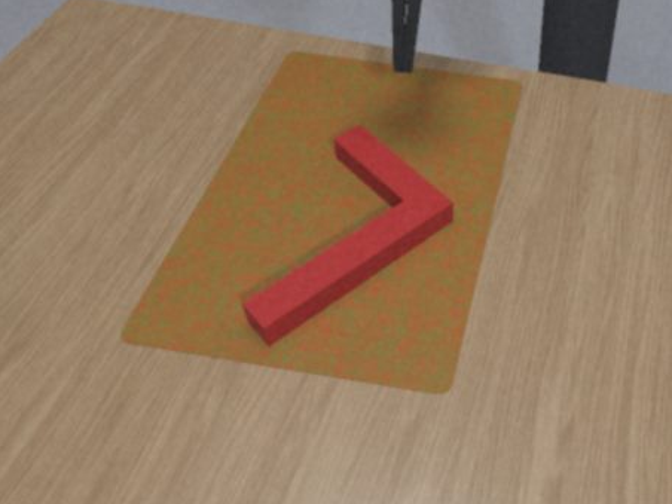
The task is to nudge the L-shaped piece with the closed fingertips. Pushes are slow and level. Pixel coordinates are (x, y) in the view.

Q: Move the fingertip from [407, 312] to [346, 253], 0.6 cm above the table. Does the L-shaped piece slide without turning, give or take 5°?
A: No.
